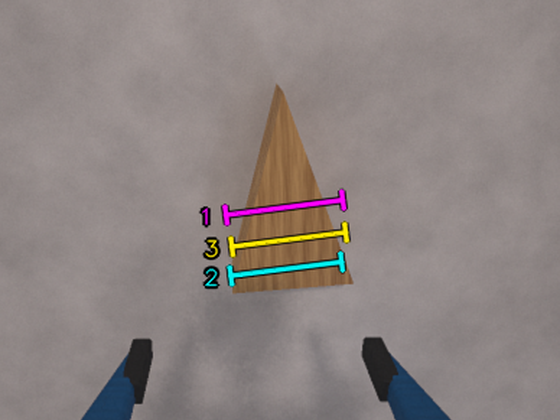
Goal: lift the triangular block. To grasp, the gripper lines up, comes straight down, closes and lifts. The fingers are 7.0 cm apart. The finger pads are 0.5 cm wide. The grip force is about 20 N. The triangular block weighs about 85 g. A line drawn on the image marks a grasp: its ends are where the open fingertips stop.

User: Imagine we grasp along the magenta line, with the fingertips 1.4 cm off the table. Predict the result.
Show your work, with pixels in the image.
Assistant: Open fingertips: (226, 215) and (342, 200)
Way in: clear.
The fingers overlap it by 2.1 cm from their tips.
Width at the pads: 4.6 cm
Once gripped, the pads press on it about 15° from head-on.
Weight: about 85 g
Center of mass: (286, 216), 0.4 cm horizontally from the middle of where it's gripped
The pads can hold that.
Answer: It's held firmly, and lifts cleanly.
